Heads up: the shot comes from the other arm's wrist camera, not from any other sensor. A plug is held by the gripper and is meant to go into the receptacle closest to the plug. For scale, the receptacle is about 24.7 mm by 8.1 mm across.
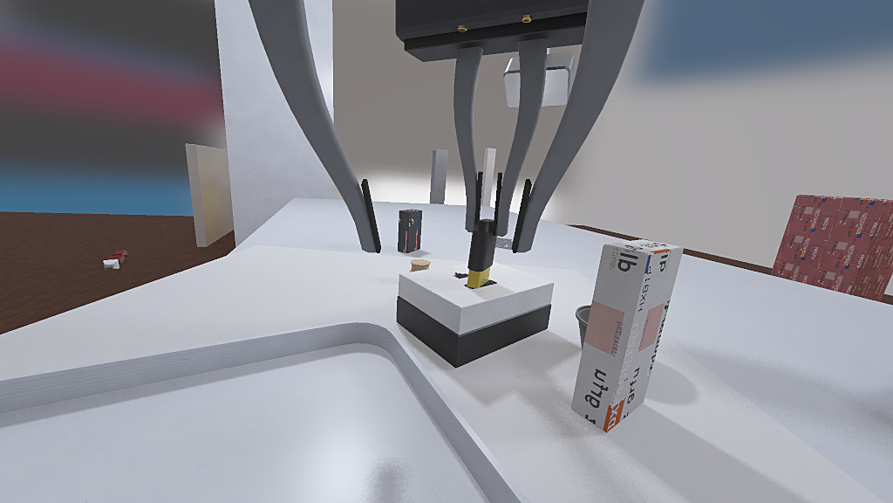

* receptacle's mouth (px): [481, 284]
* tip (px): [478, 283]
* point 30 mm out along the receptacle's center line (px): [485, 239]
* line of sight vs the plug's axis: 73 deg
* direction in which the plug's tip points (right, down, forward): [-0.12, 0.97, 0.21]
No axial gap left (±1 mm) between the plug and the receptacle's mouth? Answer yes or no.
yes
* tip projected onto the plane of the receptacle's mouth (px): [477, 284]
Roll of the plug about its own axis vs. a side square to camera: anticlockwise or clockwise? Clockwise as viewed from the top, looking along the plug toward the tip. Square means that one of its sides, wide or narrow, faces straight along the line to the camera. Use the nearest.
clockwise
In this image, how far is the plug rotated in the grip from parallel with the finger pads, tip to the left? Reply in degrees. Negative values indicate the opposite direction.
+3
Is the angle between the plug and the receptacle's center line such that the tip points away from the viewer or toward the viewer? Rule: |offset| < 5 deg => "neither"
neither
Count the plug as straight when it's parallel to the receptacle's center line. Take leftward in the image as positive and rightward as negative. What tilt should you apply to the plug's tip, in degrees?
-2°
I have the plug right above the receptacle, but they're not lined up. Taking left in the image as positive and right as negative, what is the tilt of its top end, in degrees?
-2°
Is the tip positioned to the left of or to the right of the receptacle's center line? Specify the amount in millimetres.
left, 2.1 mm
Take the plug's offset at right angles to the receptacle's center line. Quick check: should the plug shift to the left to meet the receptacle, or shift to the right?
It should shift to the right.
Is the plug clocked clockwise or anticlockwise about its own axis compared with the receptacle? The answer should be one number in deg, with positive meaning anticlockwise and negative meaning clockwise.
+25
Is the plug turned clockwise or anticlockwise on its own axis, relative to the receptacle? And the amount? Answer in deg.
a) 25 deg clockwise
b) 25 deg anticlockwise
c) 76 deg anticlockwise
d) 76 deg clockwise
b
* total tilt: 3 deg
